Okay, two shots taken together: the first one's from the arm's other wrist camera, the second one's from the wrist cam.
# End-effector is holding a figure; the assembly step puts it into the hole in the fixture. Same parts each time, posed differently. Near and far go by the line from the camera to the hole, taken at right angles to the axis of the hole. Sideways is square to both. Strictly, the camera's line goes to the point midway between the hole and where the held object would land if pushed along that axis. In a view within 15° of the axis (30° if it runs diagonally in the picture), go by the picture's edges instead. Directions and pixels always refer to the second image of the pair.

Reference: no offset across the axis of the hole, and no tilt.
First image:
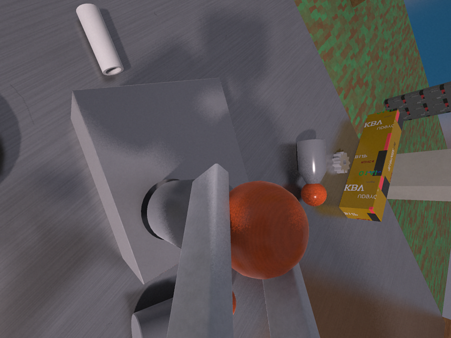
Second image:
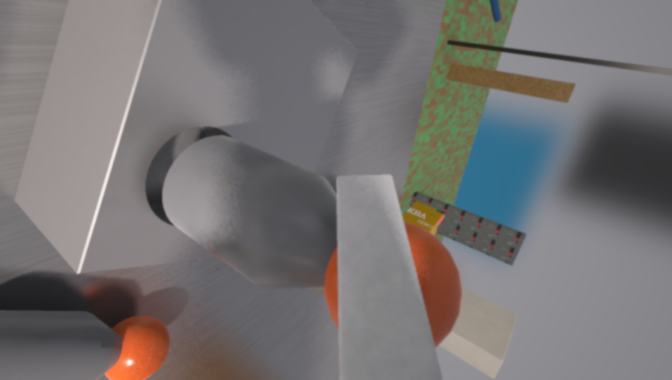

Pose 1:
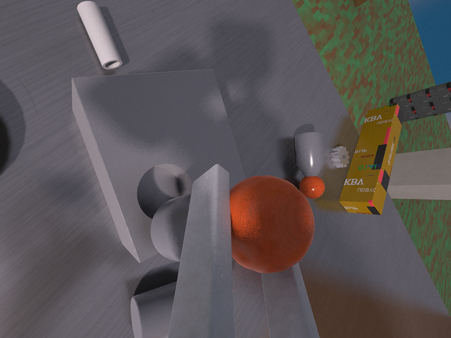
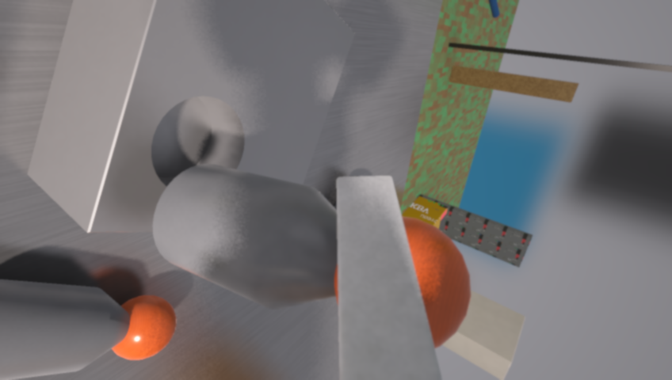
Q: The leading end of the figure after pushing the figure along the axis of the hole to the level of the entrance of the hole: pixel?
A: (175, 198)

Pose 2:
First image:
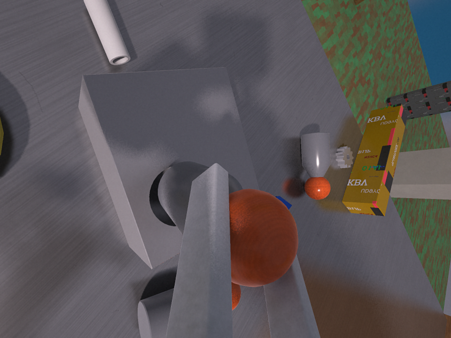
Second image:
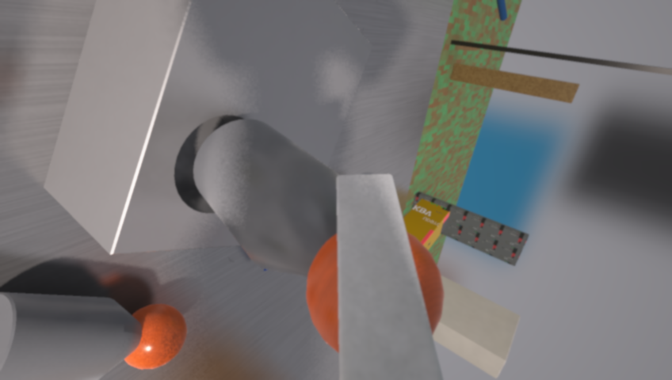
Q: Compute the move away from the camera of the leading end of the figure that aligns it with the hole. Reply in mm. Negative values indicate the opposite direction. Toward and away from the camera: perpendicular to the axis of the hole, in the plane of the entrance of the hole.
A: -2.6
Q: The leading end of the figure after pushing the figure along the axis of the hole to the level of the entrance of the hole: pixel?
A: (234, 161)

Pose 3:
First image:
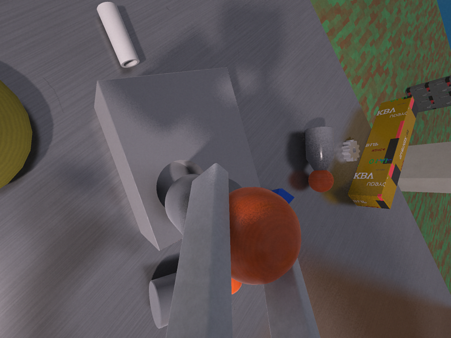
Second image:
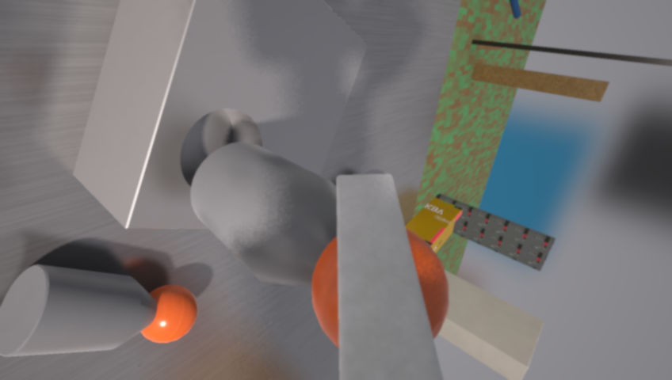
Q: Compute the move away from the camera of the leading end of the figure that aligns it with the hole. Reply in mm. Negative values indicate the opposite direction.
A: +0.8
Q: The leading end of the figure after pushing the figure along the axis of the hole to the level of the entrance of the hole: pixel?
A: (212, 172)
